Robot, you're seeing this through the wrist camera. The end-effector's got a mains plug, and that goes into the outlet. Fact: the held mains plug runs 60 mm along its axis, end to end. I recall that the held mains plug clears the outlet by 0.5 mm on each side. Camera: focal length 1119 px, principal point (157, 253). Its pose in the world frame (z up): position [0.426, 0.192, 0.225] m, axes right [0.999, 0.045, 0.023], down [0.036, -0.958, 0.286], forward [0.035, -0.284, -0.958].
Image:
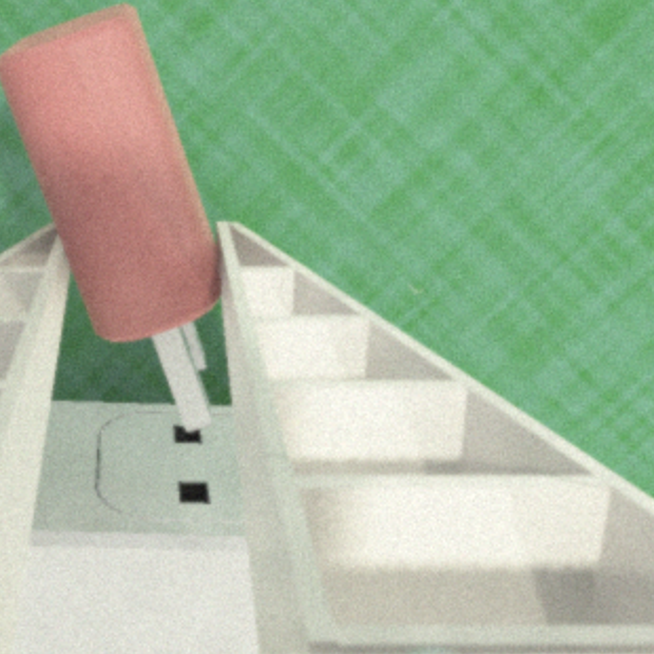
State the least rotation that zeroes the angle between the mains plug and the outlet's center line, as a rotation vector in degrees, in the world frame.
[1, 0, -21]
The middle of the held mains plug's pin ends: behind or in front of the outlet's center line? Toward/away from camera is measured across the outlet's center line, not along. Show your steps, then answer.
Leading end at (197, 392), outlet at (190, 461)
Gap along the axis ≈ 20.1 mm
Pushed straight in, it lands at (190, 505)
Its miss has a component of 43.5 px toward the viewer
Scale that way ≈ 2.82 px/mm
Offset = 43.5 / 2.82 = 15.4 mm
=> In front
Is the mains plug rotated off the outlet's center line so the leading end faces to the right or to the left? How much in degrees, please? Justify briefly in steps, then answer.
Leading end at (197, 392)
50 mm back along its center line: (89, 92)
If it were straight, that would be at (215, 75)
The difference has a component of 125.0 px to the left
At about 6.83 px/mm, that's 125.0 / 6.83 = 18.3 mm
Its rear end leans asin(18.3 / 50) = 21° that way, so its leading end points to the right
=> Right, 21°
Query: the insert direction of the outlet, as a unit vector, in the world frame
[0.00, -1.00, 0.00]
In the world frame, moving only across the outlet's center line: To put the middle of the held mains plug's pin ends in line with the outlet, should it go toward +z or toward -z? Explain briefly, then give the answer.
Move to the right ≈ -0.4 mm, along [1.00, 0.00, 0.08]
Move away from the viewer ≈ 15.4 mm, along [0.08, 0.00, -1.00]
z: -0.4 × 0.08 + 15.4 × -1.0 = -15.4 mm
=> -z
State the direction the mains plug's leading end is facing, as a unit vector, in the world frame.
[0.37, -0.93, 0.02]
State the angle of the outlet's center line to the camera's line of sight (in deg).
63°
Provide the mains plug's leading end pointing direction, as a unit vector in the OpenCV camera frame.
[0.32, 0.91, 0.26]
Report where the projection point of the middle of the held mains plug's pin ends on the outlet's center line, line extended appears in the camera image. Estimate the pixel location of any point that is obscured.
(196, 355)
